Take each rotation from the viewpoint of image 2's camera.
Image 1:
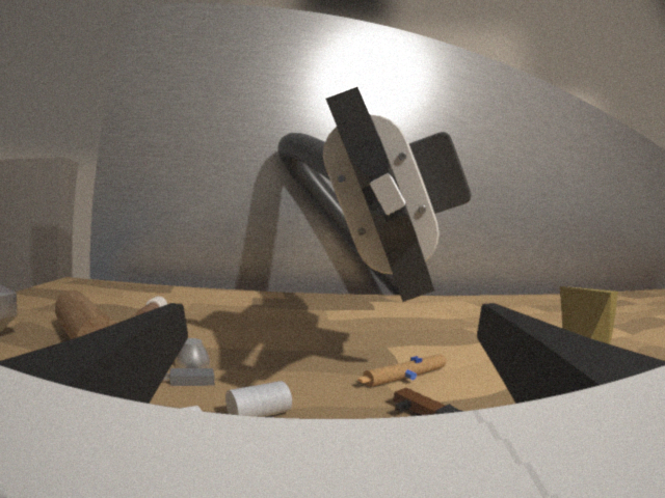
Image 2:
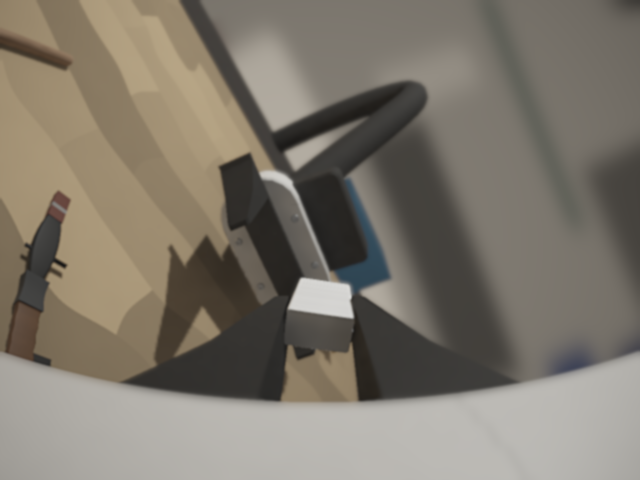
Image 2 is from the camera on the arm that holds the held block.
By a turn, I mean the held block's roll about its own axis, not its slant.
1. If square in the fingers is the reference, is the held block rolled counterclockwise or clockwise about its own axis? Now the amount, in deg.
clockwise, 8°
